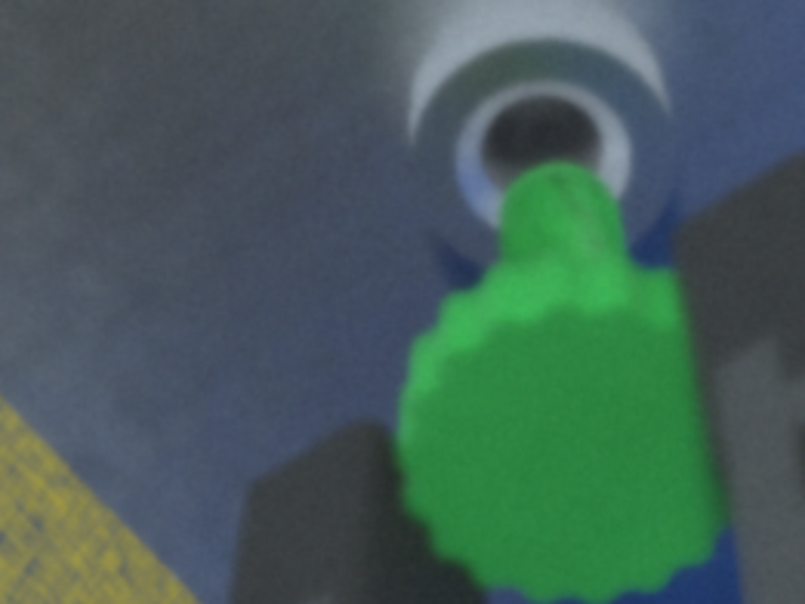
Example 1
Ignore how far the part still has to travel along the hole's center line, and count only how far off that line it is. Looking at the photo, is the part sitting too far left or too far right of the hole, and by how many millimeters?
Too far right, 0.7 mm

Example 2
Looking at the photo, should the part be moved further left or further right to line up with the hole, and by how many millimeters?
Further left, 0.7 mm
